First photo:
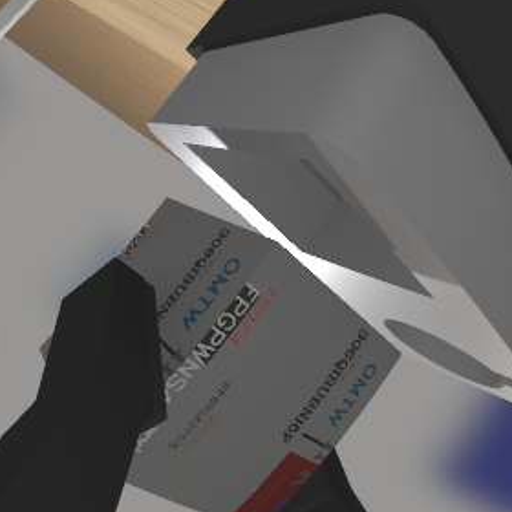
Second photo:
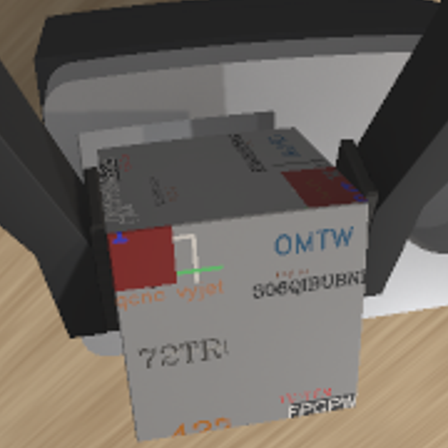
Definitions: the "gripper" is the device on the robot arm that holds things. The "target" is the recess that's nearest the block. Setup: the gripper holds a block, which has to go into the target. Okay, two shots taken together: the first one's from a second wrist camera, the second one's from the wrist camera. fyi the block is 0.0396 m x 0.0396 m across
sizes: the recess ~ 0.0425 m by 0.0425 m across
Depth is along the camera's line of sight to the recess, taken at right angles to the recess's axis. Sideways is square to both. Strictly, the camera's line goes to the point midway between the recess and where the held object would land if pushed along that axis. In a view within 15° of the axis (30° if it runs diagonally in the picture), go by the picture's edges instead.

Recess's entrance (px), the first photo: (303, 218)
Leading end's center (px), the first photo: (280, 274)
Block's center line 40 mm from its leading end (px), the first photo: (144, 439)
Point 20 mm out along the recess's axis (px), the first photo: (241, 304)
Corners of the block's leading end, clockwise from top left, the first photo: (167, 196), (277, 240), (402, 353), (281, 294)
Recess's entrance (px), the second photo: (184, 212)
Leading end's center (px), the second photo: (203, 227)
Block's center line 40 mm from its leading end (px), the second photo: (245, 327)
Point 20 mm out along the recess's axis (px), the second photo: (199, 251)
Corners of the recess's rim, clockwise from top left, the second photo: (76, 133), (274, 110), (278, 282), (102, 307)
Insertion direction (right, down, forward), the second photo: [-0.15, -0.51, 0.85]
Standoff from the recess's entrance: 11 mm
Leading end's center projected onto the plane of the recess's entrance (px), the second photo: (195, 207)
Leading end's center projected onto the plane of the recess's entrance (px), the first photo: (313, 226)
